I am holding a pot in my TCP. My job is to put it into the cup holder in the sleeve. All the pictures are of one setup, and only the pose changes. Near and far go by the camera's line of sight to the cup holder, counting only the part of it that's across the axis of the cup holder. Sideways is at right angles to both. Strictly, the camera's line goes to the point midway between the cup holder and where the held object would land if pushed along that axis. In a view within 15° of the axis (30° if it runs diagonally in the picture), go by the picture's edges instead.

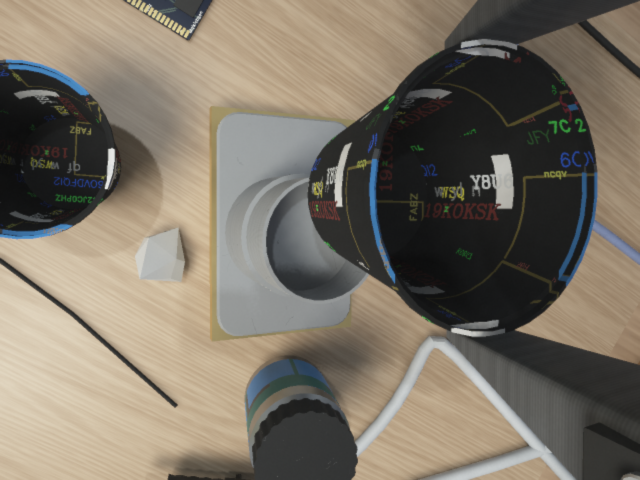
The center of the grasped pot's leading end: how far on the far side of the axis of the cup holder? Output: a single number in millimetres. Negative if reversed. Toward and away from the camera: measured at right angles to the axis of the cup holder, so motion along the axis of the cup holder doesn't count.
2
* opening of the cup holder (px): (324, 240)

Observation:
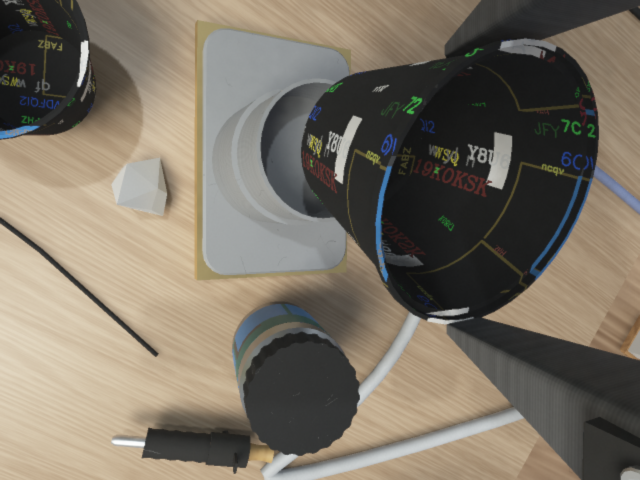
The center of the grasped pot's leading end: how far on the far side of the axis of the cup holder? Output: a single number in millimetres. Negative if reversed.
4
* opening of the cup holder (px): (324, 151)

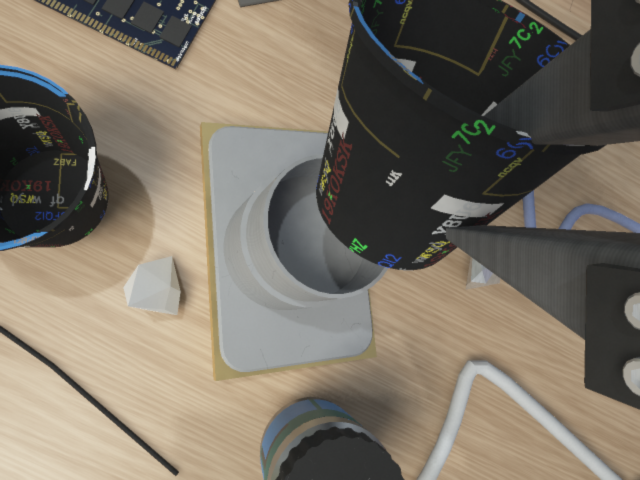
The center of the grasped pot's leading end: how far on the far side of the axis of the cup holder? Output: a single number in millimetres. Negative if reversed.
7
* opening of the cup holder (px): (334, 224)

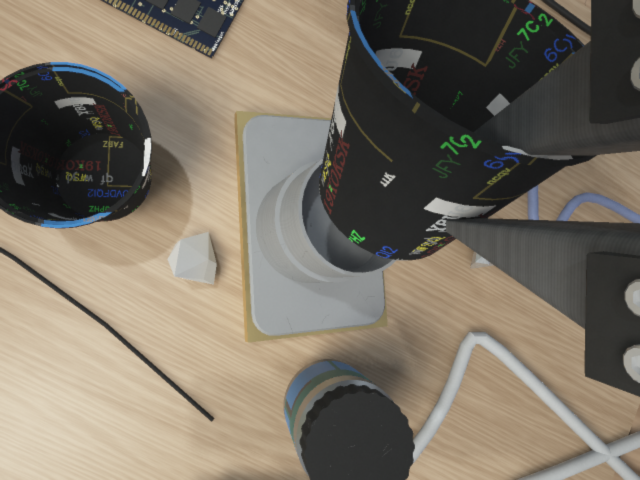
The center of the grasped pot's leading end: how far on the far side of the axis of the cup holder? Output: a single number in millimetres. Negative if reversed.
-7
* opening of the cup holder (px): (358, 212)

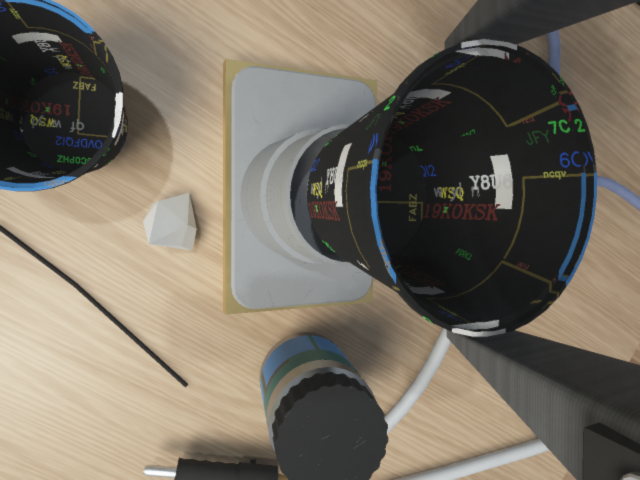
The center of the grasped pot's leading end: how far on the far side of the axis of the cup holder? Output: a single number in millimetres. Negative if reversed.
0
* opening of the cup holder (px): (352, 195)

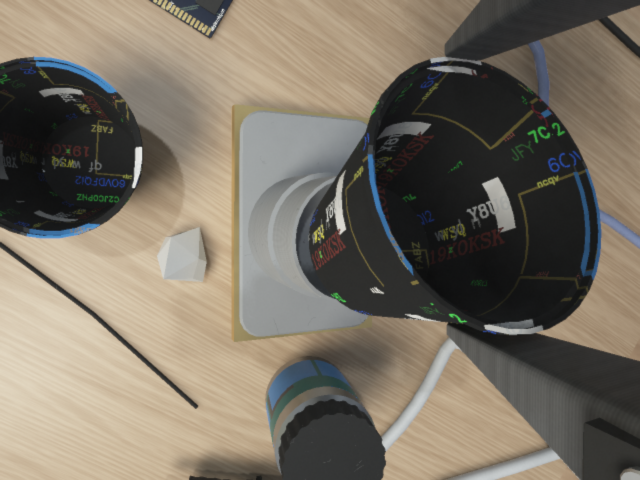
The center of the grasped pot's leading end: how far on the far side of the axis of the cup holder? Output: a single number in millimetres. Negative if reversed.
-6
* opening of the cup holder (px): (353, 239)

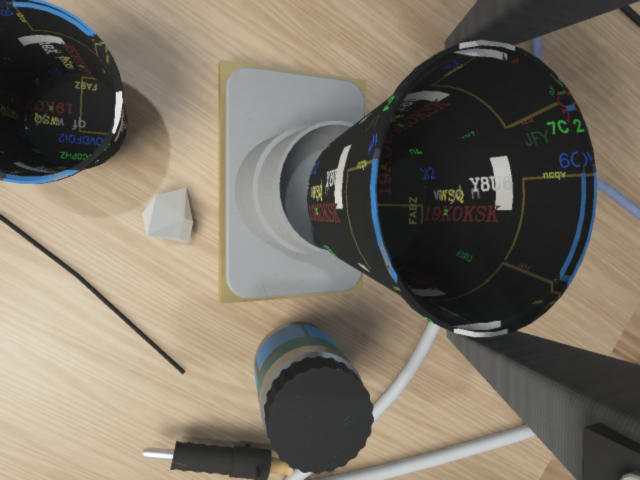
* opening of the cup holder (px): (339, 188)

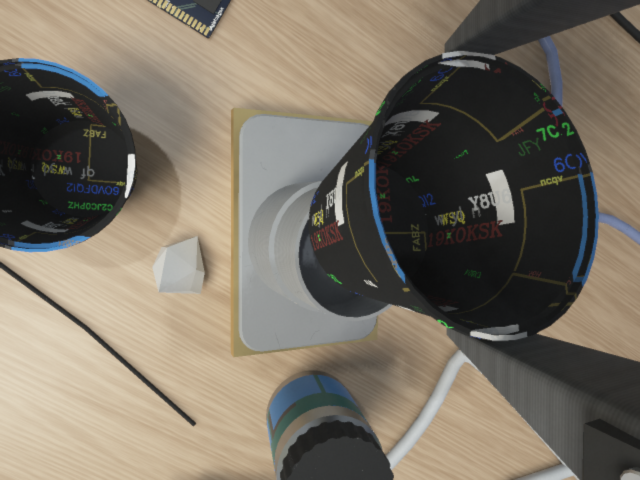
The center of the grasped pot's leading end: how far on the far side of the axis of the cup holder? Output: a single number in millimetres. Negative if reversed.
-4
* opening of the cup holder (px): (359, 252)
